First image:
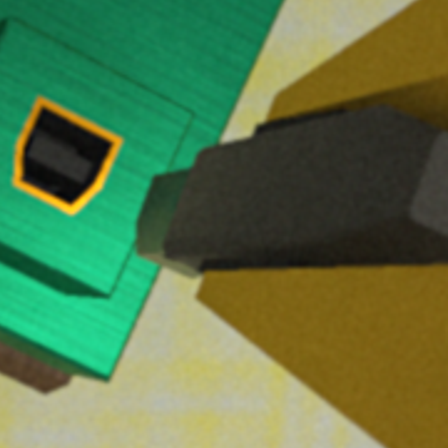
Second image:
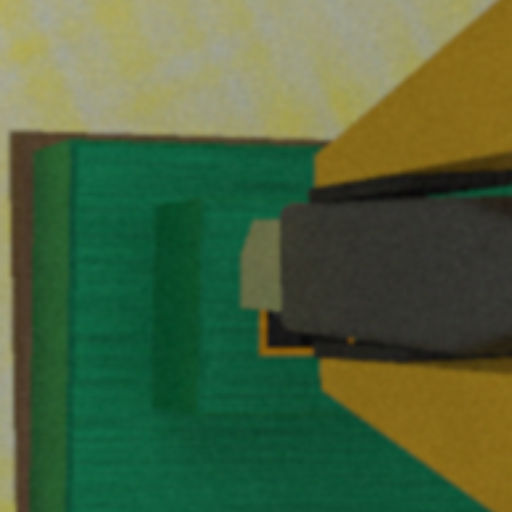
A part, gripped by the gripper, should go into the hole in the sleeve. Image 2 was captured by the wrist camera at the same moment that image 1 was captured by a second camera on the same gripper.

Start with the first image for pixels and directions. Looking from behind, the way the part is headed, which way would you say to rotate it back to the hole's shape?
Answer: Clockwise.

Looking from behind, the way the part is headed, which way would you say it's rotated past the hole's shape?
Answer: Counterclockwise.

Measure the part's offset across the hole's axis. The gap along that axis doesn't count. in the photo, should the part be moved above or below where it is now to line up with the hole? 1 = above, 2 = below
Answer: 1

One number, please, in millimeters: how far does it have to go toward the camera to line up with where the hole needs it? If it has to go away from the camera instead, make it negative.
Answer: +5.3 mm

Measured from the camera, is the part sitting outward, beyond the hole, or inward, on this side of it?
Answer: Outward

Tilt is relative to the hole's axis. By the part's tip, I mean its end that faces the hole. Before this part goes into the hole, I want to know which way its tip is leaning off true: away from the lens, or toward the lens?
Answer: Toward the lens

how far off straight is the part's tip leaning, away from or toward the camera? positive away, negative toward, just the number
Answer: -2°

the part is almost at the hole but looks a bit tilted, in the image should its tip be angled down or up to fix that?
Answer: its tip should be angled up.
